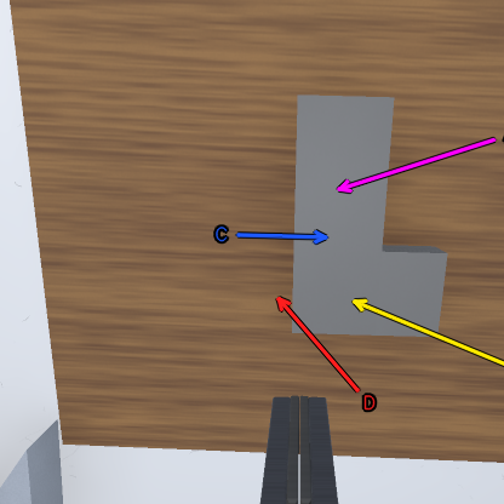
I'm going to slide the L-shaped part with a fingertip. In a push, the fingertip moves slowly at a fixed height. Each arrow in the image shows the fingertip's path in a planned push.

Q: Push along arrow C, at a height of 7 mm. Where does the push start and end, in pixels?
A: From (238, 234) to (325, 237)

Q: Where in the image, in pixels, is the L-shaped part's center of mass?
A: (353, 237)

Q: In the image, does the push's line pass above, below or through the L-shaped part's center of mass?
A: Through it

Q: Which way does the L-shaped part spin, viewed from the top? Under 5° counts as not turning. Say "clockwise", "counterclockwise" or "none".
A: none
